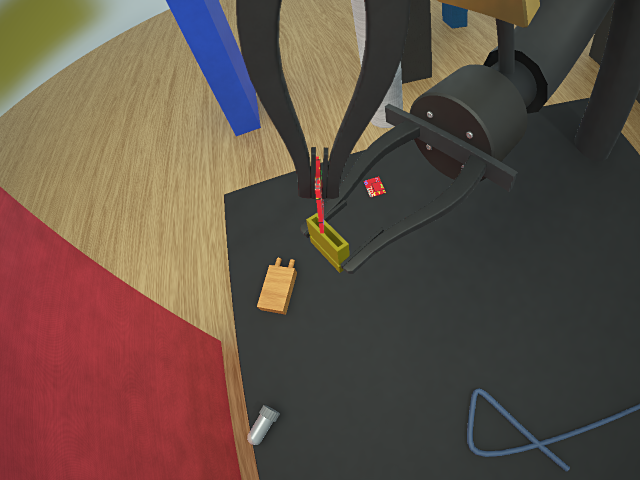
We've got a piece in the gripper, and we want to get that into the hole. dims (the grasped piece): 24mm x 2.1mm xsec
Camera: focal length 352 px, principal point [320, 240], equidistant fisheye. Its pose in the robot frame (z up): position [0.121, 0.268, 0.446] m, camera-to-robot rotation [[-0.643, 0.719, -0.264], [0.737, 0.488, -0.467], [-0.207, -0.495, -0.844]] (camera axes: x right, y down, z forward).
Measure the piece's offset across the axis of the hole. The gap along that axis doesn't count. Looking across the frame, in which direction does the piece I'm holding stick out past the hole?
To the left.
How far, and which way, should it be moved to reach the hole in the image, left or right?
1.4 mm right
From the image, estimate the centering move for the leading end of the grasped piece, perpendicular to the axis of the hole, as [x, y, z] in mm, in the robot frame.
[-0.1, 2.0, 0.0]
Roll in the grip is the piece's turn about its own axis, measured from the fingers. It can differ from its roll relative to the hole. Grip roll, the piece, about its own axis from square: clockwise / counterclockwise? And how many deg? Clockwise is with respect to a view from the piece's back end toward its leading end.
Counterclockwise, 1 deg
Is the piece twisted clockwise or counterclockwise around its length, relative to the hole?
Clockwise
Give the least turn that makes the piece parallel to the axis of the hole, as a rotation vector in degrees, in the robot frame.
[2, 2, 0]
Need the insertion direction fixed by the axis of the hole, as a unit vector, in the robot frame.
[0.15, 0.00, -0.99]
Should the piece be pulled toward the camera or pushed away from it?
pulled
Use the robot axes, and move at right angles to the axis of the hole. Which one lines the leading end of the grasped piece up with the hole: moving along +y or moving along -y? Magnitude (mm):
+y, 2.0 mm
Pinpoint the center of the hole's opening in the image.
[326, 231]
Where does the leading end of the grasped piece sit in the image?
[321, 216]
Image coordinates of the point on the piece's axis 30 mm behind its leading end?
[318, 175]
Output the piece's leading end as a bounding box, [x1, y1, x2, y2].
[320, 200, 324, 233]
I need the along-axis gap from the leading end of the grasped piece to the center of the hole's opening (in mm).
11.6 mm
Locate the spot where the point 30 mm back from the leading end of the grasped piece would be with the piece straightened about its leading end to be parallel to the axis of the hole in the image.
[315, 175]
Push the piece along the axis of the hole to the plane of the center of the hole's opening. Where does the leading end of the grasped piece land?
[324, 229]
